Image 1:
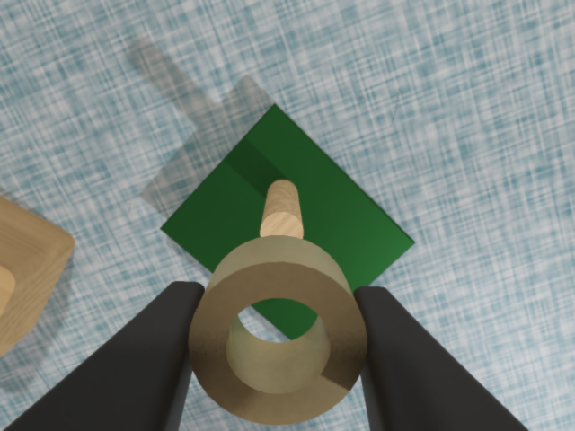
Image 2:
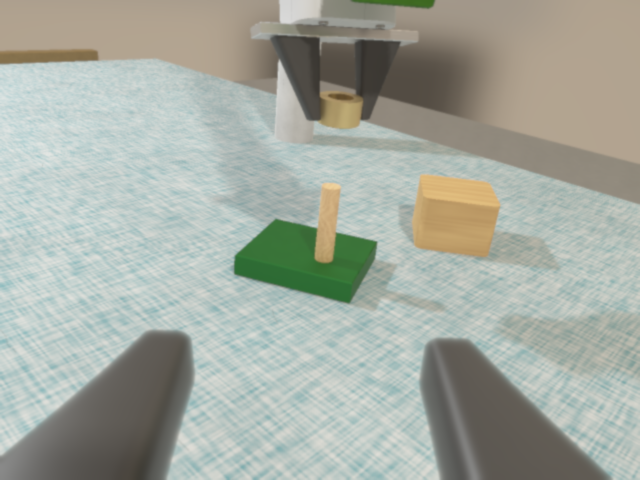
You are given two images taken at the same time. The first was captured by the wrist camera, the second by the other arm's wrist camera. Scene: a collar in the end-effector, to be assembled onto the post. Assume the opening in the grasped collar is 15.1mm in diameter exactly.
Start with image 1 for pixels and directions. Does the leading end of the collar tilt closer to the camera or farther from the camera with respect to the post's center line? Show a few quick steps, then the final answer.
Leading end at (278, 304)
10 mm back along its center line: (278, 331)
If it were straight, that would be at (277, 334)
The difference has a component of 3.2 px closer to the camera
At about 5.75 px/mm, that's 3.2 / 5.75 = 0.6 mm
Its back end leans asin(0.6 / 10) = 3° that way, so its leading end points farther from the camera
Answer: farther
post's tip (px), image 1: (281, 232)
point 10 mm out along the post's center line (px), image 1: (281, 244)
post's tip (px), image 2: (331, 186)
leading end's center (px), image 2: (337, 122)
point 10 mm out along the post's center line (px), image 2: (333, 170)
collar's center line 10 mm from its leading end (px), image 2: (339, 105)
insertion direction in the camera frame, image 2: [-0.09, 0.90, 0.43]
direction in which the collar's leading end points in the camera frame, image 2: [-0.10, 0.87, 0.48]
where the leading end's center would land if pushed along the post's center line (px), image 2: (331, 185)
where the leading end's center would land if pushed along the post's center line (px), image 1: (280, 236)
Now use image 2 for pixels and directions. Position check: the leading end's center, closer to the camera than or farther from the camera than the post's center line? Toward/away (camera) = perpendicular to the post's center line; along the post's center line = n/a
farther
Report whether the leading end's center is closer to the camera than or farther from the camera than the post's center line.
farther
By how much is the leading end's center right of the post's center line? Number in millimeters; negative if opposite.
-0.2
